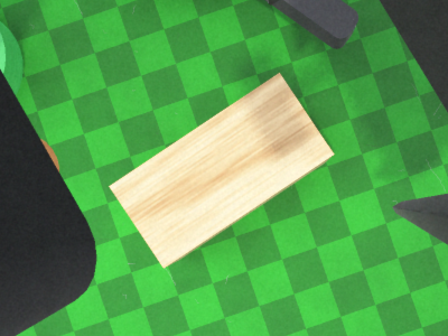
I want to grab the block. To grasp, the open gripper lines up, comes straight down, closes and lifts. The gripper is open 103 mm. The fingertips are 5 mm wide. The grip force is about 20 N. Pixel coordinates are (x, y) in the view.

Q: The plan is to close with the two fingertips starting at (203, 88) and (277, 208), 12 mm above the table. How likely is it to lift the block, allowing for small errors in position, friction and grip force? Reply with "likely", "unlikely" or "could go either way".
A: likely
